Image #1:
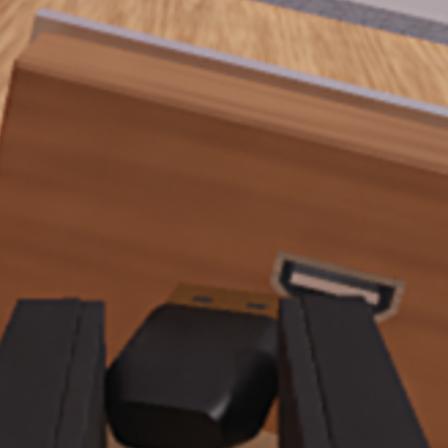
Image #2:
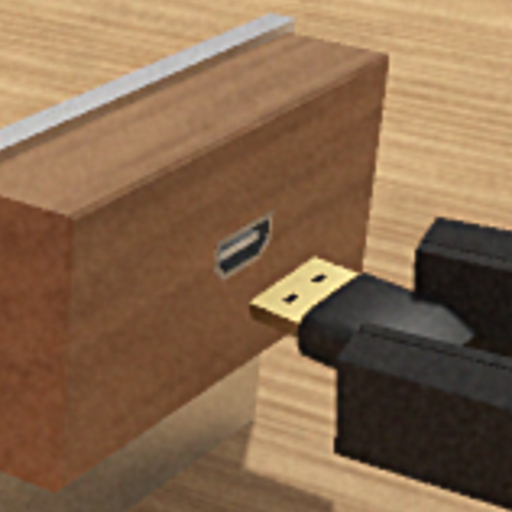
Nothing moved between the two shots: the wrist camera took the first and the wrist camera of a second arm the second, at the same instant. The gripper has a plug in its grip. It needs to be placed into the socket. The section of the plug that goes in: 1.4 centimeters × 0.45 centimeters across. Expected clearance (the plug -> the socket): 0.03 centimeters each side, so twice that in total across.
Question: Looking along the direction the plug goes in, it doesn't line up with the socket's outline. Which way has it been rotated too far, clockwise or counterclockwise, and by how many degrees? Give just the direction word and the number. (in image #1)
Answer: counterclockwise 12
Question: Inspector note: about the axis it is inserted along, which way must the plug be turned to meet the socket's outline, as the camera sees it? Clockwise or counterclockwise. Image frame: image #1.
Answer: clockwise
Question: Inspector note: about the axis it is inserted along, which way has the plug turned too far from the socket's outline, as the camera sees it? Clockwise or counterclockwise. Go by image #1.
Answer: counterclockwise
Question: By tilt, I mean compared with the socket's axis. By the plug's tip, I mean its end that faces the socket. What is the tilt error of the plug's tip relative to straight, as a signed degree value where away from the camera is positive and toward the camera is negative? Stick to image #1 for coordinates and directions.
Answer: +2°
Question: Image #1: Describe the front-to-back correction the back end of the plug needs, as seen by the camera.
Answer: Leaning away from the camera
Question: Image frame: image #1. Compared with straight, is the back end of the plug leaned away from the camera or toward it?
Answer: Toward the camera
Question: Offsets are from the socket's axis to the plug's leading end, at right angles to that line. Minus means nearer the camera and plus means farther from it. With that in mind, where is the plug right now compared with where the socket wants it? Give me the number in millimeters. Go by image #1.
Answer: -3.2 mm
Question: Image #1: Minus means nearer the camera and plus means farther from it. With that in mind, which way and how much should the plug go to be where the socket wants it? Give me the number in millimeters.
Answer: +3.2 mm
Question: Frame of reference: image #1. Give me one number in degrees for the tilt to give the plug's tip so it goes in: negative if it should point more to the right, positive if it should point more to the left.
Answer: +10°
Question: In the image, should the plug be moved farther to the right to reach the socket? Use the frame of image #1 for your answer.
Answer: Yes
